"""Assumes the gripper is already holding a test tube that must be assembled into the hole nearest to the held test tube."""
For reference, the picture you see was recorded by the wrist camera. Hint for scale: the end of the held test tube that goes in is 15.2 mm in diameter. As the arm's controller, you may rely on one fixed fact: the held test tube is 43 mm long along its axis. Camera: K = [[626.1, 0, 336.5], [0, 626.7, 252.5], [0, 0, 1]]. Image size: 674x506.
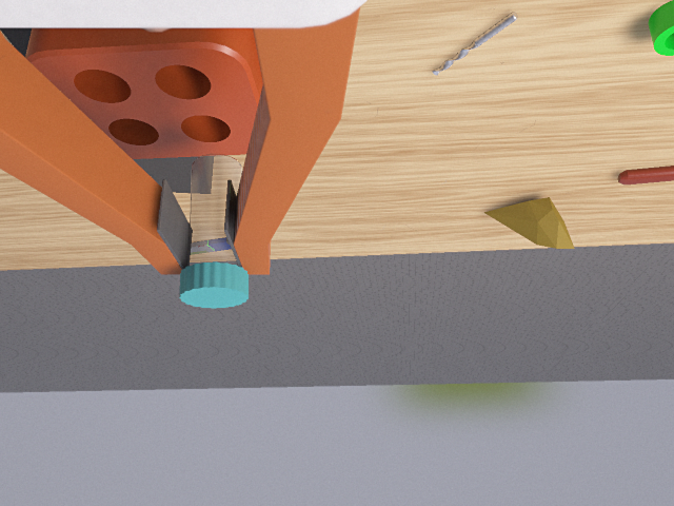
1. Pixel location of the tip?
(217, 165)

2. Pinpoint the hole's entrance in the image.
(205, 129)

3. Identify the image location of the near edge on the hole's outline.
(206, 115)

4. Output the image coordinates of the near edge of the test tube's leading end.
(218, 153)

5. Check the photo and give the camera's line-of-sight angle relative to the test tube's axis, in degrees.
60 degrees

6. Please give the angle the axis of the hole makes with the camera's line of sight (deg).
57 degrees

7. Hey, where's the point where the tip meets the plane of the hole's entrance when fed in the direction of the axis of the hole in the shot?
(220, 120)

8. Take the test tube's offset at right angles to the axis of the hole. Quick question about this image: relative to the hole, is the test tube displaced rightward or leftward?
It's displaced rightward.

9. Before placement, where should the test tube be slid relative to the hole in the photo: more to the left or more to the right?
It should be slid more to the left.

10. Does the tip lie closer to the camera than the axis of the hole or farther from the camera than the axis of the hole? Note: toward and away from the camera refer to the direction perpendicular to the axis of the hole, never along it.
Closer

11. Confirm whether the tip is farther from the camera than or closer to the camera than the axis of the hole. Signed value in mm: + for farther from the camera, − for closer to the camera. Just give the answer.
-6.3

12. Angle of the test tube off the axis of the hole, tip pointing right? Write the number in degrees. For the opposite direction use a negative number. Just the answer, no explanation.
-3

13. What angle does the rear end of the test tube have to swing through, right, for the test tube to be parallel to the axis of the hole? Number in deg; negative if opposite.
-3

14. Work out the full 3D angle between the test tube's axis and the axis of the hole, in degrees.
3 degrees
